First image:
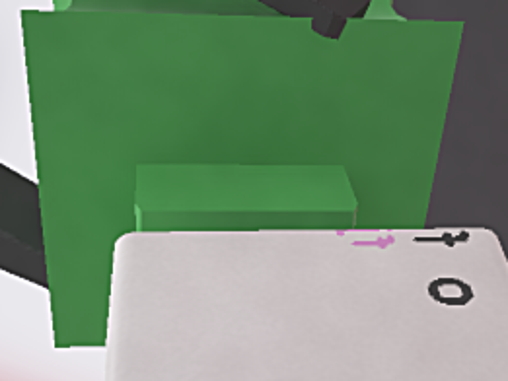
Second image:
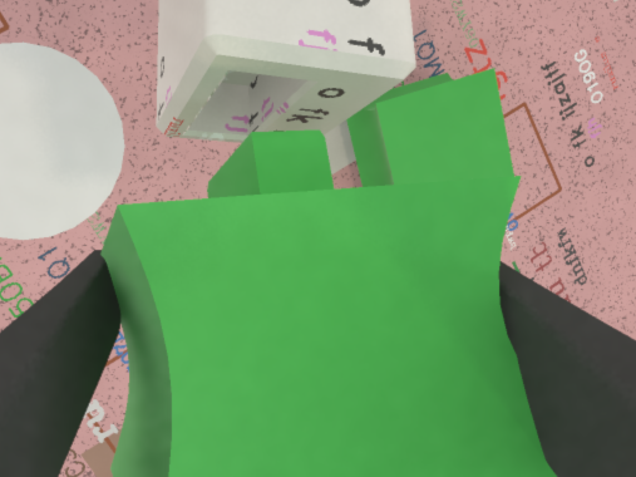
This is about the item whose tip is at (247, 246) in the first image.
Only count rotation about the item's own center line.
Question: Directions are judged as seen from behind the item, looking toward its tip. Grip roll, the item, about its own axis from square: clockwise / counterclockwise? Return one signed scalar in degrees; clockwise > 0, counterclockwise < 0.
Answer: 17
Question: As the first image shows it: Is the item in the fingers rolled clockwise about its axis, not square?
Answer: no
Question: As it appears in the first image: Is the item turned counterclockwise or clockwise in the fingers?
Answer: counterclockwise
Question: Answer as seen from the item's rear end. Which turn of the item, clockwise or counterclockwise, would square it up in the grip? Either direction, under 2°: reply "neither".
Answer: counterclockwise
